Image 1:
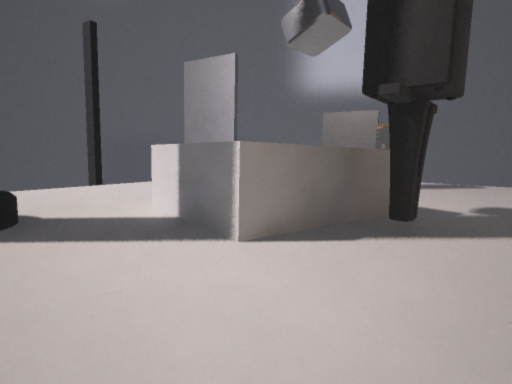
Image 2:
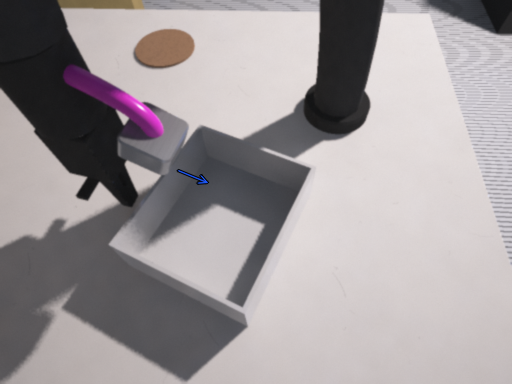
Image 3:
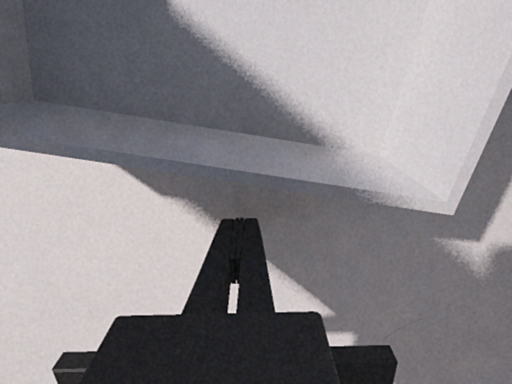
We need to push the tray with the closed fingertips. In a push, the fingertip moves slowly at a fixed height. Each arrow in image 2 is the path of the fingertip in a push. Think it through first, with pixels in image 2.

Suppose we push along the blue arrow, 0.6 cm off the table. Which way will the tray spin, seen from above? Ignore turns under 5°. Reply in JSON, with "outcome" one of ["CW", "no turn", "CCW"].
Center of mass: (222, 220)
Path: (178, 170) to (206, 182)
Looking along the push, its line passes 4.3 cm left of the center of mass.
Pushing on the left turns it clockwise.
Answer: {"outcome": "CW"}
